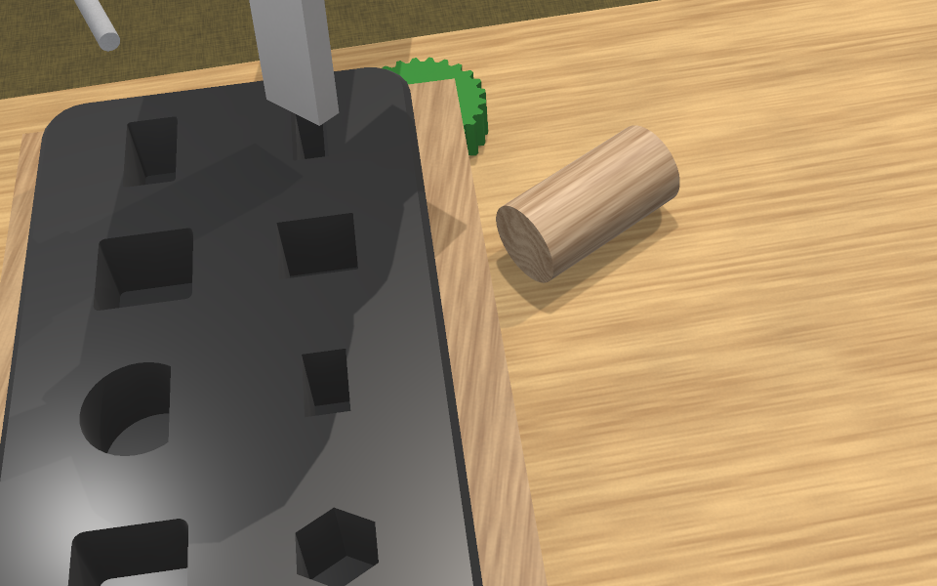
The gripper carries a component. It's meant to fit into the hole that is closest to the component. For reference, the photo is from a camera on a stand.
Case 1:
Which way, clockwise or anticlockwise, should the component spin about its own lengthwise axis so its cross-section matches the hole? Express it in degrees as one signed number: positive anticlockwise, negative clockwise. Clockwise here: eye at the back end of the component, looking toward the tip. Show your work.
Across its tip, its midline runs from [294, 113] to [311, 102]
Matched to the hole, that would run from [291, 109] to [314, 106]
So it's rolled about 43° anticlockwise
So: -43
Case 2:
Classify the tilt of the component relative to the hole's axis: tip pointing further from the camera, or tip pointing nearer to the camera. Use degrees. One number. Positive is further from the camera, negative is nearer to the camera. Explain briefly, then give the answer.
Tip at [302, 107]
20 mm back along its center line: [292, 39]
If it were straight, that would be at [289, 45]
The difference has a component of 5.6 px further from the camera
At about 2.56 px/mm, that's 5.6 / 2.56 = 2.2 mm
Its back end leans asin(2.2 / 20) = 6° that way, so its tip points nearer to the camera
So: -6
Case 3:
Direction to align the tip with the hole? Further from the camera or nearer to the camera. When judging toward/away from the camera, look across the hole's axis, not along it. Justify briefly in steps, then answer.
Tip at [302, 107], hole at [309, 130]
Gap along the axis ≈ 12.0 mm
Pushed straight in, it lands at [310, 142]
Its miss has a component of 12.2 px nearer to the camera
Scale that way ≈ 2.56 px/mm
Offset = 12.2 / 2.56 = 4.8 mm
So: Further
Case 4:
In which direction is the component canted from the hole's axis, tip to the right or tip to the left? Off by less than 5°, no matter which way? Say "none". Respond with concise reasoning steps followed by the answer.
Tip at [302, 107]
20 mm back along its center line: [292, 39]
If it were straight, that would be at [289, 45]
The difference has a component of 3.5 px to the right
At about 4.15 px/mm, that's 3.5 / 4.15 = 0.8 mm
Its back end leans asin(0.8 / 20) = 2° that way, so its tip points to the left
So: none
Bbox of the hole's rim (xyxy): [294, 104, 324, 157]
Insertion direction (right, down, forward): [0.06, 0.65, 0.76]
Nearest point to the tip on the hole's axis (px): [301, 95]
